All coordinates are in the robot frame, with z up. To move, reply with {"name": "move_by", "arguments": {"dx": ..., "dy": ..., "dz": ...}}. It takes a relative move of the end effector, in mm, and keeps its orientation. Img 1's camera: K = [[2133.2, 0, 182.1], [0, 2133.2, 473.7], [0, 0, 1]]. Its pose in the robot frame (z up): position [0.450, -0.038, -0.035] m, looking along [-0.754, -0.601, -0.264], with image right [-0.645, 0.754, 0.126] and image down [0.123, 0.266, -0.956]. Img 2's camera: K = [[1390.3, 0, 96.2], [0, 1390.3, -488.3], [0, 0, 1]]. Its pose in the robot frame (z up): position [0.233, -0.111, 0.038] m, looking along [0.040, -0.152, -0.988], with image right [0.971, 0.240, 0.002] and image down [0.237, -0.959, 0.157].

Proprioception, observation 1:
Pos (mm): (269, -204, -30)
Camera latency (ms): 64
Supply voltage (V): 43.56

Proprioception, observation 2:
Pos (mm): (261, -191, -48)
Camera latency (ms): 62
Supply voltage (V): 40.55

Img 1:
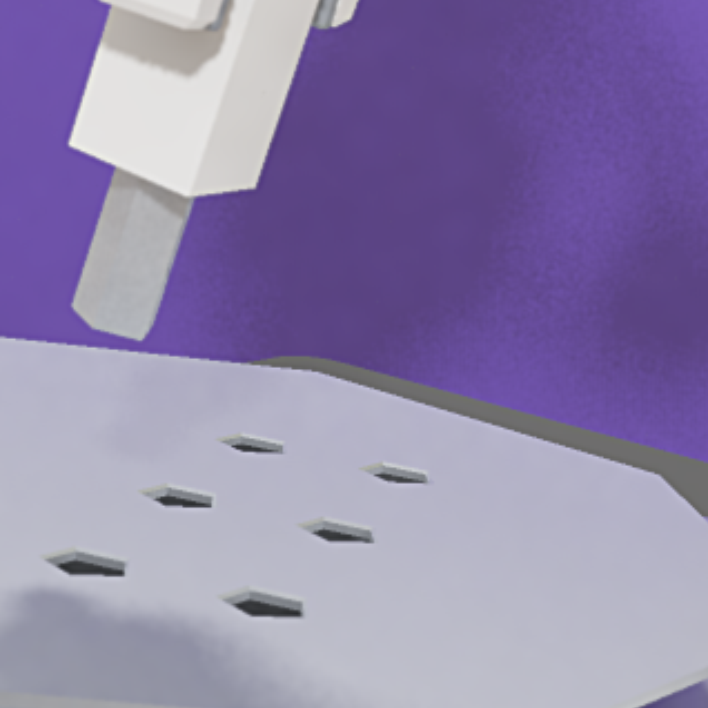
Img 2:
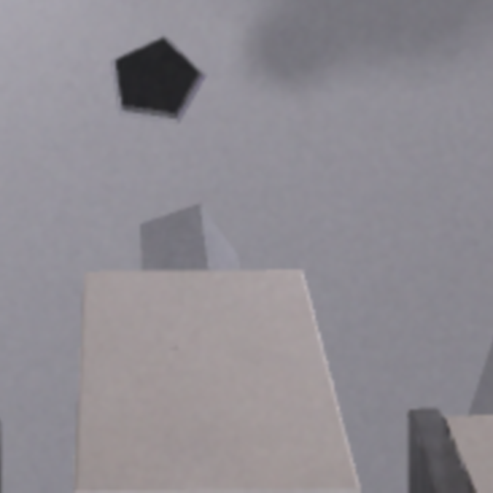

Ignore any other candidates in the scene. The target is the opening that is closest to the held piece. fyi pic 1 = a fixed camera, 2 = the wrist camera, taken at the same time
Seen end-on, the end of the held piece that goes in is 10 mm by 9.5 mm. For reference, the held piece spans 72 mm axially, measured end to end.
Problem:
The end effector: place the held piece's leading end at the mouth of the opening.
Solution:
{"name": "move_by", "arguments": {"dx": -1, "dy": -1, "dz": -30}}

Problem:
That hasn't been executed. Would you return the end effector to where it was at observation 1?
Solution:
{"name": "move_by", "arguments": {"dx": 8, "dy": -13, "dz": 18}}
